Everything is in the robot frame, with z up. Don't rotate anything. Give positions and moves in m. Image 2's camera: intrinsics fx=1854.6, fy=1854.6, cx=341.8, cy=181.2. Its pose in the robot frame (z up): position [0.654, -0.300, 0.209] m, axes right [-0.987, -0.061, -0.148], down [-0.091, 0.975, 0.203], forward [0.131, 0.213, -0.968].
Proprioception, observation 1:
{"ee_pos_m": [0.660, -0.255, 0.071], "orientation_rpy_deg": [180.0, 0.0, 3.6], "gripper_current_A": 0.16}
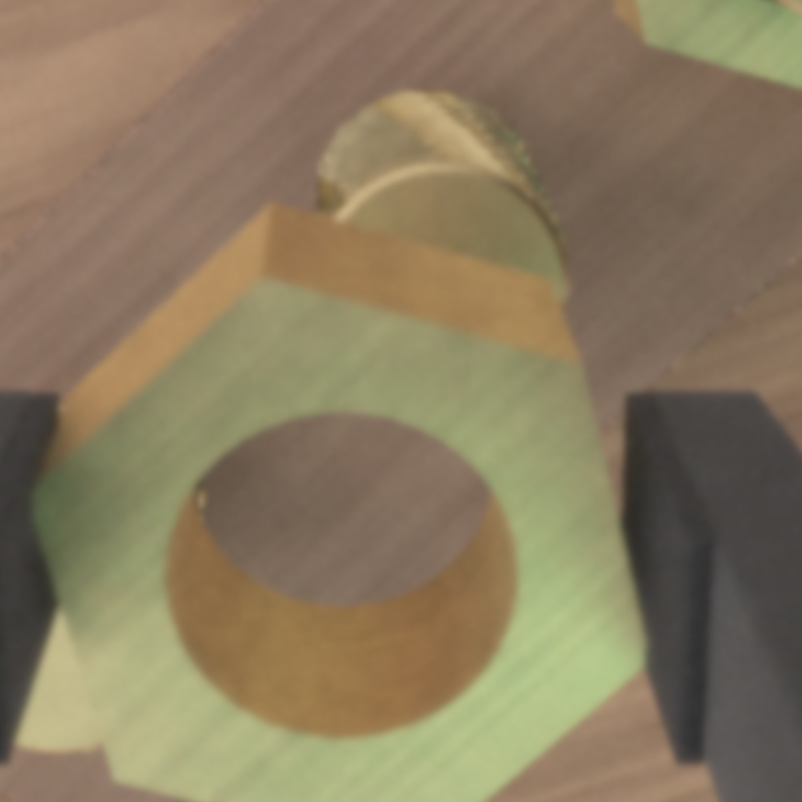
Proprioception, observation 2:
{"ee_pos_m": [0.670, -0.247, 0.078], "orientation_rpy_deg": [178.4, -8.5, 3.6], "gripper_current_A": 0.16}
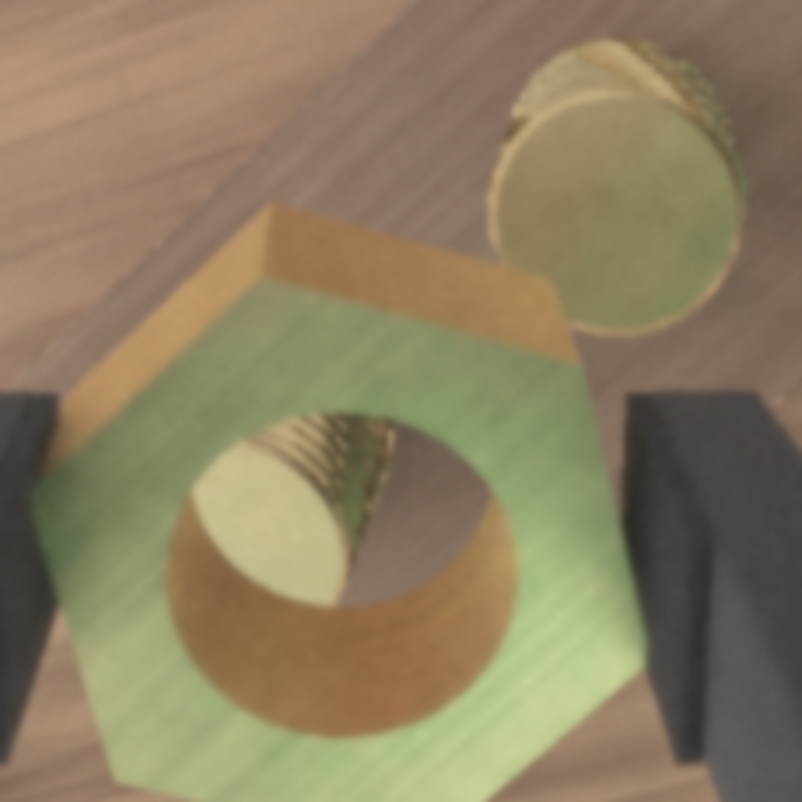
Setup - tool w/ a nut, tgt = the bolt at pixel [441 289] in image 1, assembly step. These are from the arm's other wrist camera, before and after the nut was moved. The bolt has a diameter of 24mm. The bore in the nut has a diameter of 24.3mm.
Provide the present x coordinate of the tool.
0.670 m
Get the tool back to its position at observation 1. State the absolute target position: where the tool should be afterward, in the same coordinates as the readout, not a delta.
[0.660, -0.255, 0.071]
